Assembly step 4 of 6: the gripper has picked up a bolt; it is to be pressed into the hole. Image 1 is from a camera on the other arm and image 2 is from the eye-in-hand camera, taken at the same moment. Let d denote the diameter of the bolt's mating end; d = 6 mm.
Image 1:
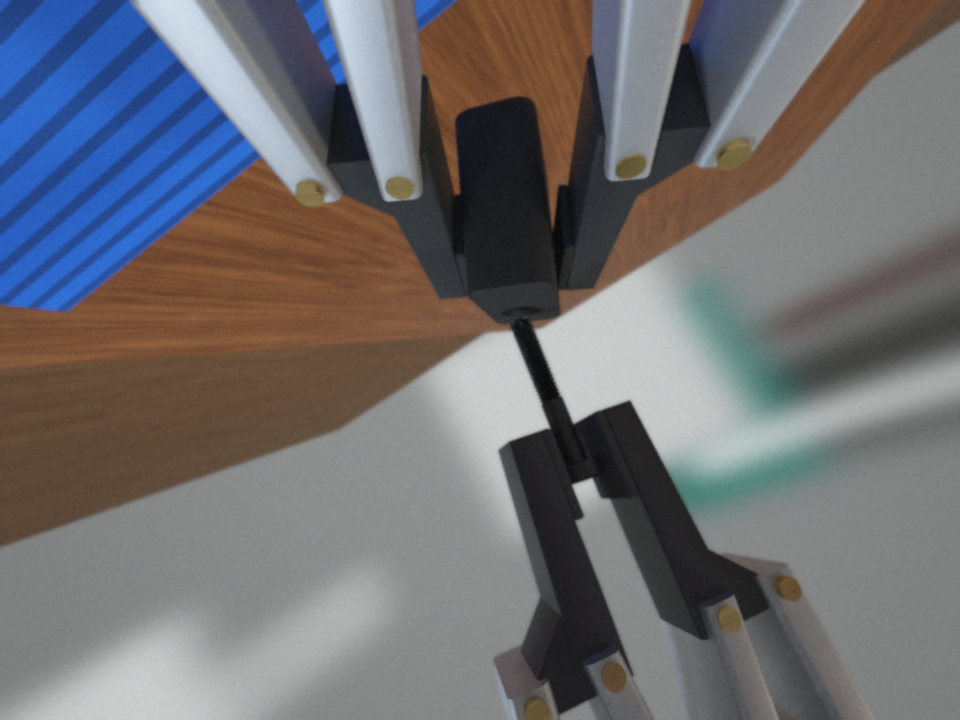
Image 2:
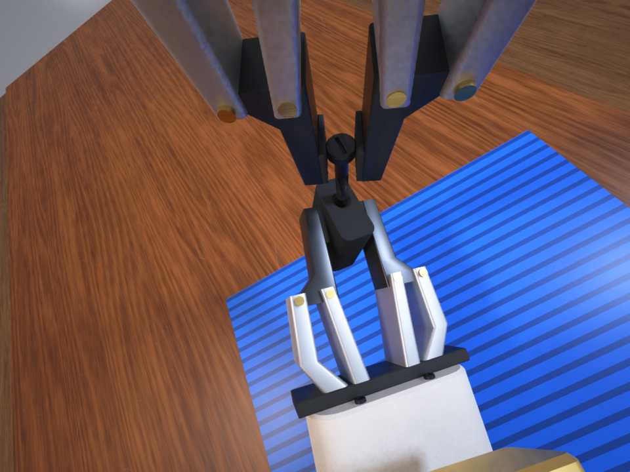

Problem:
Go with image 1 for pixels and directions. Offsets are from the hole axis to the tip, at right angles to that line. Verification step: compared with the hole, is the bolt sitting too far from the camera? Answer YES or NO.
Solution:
YES
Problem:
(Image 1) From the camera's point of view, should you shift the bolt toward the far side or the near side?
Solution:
The near side
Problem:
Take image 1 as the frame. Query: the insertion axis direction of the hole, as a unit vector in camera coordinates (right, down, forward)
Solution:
[-0.08, -0.99, 0.12]
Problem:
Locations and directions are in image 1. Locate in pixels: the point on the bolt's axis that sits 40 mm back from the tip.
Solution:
(579, 469)
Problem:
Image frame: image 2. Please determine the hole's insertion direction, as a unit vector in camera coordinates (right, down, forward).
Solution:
[-0.11, 0.47, 0.87]
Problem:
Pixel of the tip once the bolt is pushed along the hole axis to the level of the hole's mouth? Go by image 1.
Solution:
(519, 313)
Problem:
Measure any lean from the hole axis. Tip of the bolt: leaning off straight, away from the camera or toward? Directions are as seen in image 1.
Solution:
Away
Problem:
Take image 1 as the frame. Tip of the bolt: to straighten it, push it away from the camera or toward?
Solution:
Toward
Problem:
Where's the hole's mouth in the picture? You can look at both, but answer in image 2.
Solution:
(341, 200)
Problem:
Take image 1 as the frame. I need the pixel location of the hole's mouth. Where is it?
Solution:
(520, 311)
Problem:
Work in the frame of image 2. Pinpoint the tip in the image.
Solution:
(342, 195)
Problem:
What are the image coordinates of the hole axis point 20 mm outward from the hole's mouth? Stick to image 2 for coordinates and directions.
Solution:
(350, 174)
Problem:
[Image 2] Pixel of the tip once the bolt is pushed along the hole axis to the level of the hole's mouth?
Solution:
(341, 197)
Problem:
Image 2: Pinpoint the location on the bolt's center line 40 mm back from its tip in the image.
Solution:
(340, 149)
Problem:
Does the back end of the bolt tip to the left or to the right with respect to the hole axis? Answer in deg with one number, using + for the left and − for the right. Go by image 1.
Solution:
-15.8
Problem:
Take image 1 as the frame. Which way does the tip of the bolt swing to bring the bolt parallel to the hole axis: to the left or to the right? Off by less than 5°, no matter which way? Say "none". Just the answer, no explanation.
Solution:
right
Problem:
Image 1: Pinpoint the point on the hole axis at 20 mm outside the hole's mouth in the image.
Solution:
(527, 388)
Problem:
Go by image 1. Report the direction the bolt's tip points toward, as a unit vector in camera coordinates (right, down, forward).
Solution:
[-0.32, -0.90, 0.28]
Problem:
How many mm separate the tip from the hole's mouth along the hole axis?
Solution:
2.2 mm
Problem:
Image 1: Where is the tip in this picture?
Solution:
(519, 321)
